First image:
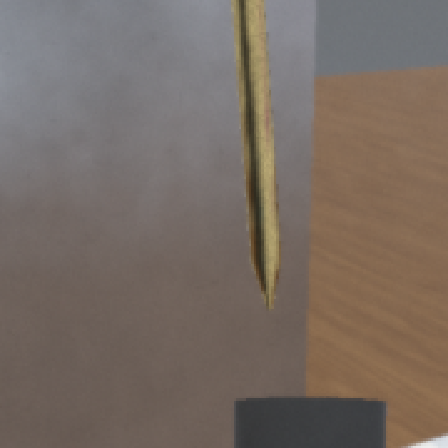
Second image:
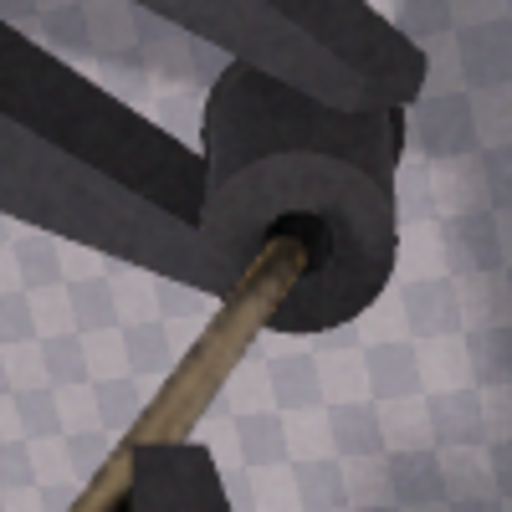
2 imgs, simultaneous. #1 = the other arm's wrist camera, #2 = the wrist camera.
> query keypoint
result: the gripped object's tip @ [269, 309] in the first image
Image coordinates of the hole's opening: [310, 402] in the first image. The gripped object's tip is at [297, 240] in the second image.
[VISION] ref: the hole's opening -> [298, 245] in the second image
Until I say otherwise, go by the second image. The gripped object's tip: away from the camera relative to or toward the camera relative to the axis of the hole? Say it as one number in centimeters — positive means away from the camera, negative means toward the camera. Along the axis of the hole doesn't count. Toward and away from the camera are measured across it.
-0.51

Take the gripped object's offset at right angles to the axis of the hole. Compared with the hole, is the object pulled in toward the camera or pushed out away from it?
Pulled in

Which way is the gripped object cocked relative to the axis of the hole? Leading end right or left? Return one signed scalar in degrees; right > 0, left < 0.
10.5

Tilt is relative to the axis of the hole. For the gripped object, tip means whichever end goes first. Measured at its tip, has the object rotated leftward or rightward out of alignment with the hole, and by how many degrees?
Rightward, 10.5°

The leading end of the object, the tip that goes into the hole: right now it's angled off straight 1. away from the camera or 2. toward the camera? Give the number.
1

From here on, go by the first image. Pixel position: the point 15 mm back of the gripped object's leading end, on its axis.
[260, 175]

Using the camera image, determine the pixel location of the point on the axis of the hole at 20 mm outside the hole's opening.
[311, 232]

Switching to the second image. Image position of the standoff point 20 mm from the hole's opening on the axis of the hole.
[294, 339]

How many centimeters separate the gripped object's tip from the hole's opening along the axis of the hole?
1.08 cm

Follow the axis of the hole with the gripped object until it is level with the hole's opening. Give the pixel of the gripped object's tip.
[299, 193]

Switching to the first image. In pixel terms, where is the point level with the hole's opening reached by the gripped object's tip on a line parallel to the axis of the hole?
[269, 401]
